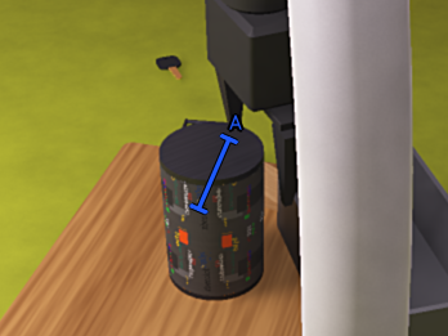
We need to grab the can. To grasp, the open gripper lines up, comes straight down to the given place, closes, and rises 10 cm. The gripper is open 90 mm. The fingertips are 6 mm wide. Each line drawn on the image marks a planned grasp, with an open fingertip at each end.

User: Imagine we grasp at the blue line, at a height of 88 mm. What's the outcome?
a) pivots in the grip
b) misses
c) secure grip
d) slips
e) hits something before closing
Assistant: c
